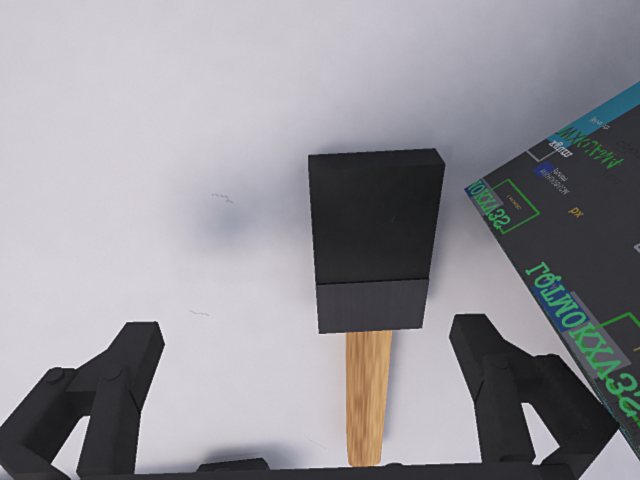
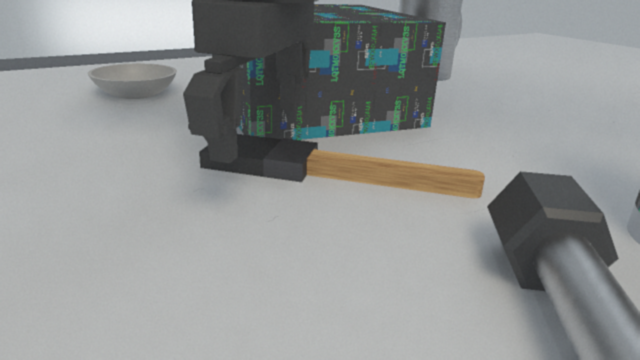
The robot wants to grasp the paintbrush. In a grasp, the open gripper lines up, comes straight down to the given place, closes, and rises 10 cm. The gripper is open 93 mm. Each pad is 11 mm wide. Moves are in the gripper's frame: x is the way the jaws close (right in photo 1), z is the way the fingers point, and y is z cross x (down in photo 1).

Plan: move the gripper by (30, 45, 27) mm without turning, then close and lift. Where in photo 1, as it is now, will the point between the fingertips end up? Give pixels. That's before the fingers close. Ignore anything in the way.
(377, 352)

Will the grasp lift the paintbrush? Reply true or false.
true

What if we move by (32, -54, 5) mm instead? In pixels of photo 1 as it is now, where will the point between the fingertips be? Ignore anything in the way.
(429, 169)

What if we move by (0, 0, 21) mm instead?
(307, 285)

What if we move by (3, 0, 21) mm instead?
(315, 285)

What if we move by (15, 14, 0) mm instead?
(352, 356)

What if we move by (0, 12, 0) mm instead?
(308, 355)

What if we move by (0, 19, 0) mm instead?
(308, 367)

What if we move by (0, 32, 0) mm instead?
(309, 389)
